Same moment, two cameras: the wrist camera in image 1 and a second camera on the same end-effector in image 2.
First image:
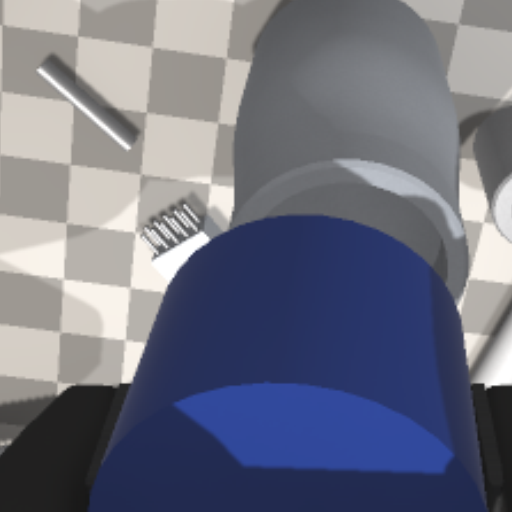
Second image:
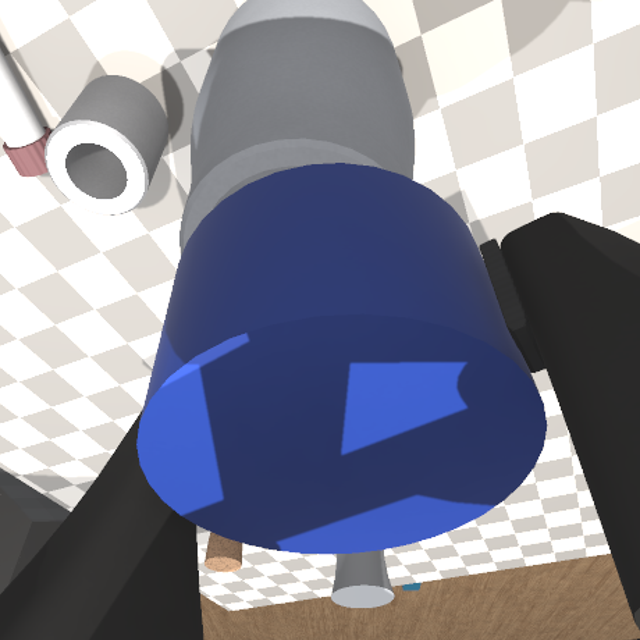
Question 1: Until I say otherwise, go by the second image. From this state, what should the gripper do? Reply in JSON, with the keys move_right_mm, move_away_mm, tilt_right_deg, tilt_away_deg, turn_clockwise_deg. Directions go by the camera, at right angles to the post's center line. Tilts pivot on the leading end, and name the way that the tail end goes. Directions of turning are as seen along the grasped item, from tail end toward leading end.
{"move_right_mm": -4.8, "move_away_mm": 2.8, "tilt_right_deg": -2, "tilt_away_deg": 1, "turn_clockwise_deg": 0}
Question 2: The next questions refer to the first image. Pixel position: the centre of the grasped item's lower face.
(309, 343)
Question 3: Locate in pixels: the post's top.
(346, 270)
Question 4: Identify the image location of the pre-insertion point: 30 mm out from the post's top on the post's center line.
(345, 422)
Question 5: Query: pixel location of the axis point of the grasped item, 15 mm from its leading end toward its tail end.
(300, 430)
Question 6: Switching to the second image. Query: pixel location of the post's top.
(299, 260)
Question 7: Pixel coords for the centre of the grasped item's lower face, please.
(328, 308)
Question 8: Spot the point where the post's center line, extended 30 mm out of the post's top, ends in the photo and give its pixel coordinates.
(296, 385)
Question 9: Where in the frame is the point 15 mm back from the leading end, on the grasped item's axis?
(333, 378)
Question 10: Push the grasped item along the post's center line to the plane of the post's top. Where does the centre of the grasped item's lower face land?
(326, 246)
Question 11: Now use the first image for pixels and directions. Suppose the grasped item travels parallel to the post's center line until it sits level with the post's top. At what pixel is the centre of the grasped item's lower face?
(314, 269)
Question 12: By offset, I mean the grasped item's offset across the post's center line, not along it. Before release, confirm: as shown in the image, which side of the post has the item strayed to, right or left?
Left
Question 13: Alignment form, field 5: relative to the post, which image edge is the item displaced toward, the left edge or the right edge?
Left edge
